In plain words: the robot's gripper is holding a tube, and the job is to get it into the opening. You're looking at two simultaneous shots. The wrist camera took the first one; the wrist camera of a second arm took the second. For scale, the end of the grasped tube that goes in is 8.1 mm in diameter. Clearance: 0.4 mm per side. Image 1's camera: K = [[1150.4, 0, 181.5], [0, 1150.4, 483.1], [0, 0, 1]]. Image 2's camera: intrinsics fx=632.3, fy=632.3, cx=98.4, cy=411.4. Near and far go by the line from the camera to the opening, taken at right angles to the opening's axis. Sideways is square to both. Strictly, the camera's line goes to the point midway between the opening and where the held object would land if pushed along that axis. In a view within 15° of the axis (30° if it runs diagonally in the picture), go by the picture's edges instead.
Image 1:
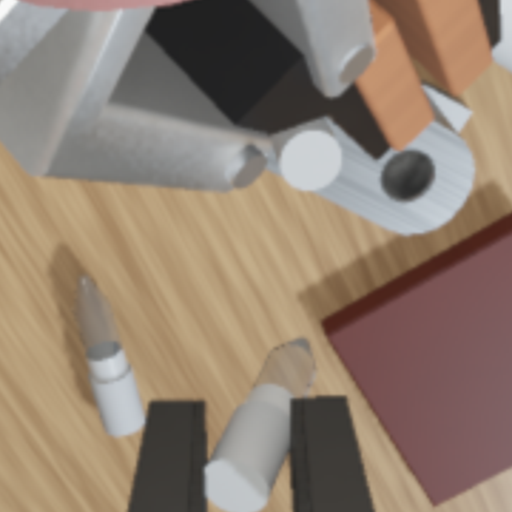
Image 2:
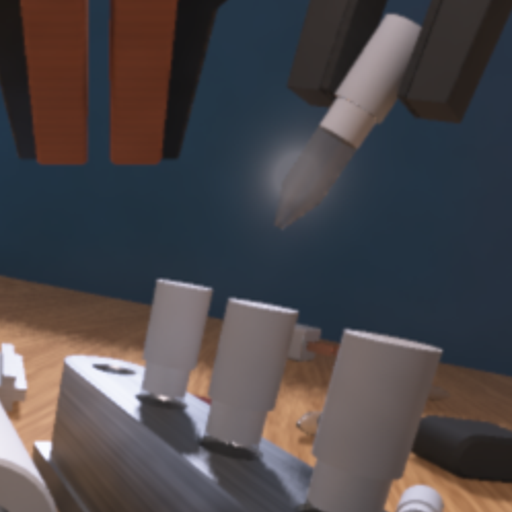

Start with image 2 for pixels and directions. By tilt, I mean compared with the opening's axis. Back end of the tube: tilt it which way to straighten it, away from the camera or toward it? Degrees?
Away from the camera, 8.8°
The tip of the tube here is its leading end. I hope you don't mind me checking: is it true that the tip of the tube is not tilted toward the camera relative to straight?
Yes
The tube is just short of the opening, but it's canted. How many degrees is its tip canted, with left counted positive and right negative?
+21.2°
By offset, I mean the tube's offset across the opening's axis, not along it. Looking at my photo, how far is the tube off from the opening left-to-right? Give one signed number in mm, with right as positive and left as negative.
+26.7 mm
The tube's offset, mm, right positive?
26.7 mm
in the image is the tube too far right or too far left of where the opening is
too far right
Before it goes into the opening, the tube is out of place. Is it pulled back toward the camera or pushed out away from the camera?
Pulled back
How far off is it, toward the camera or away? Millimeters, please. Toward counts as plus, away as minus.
+1.3 mm
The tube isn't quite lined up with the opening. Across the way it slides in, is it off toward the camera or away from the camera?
toward
